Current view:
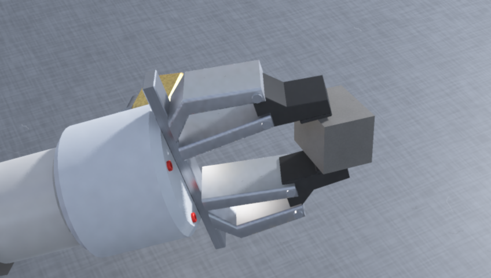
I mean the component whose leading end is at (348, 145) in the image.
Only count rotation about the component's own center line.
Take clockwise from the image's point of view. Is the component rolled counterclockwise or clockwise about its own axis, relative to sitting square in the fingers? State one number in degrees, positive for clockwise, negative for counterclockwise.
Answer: 16.0
